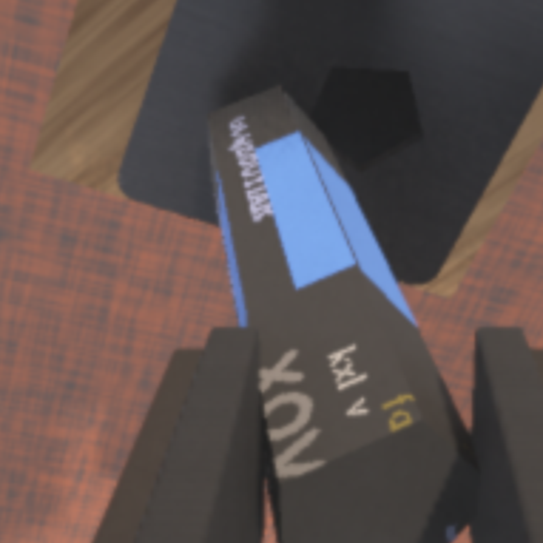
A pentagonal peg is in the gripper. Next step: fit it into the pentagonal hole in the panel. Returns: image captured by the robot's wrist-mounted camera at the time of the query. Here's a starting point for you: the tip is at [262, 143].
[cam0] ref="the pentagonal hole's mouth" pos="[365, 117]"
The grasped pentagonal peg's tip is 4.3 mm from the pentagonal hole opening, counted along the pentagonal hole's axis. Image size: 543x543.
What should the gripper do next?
Tilt the pentagonal peg's back end 11° left, pivoting on its tip. Roll it 22° clockwise, as seen from its back end. Shift the pentagonal peg 19.7 mm right and 3.0 mm closer to the camera. Then guide it straight in.
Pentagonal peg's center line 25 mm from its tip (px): [283, 210]
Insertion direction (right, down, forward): [-0.07, -0.43, 0.90]
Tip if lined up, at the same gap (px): [367, 127]
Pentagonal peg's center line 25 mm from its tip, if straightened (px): [253, 217]
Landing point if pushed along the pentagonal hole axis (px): [263, 132]
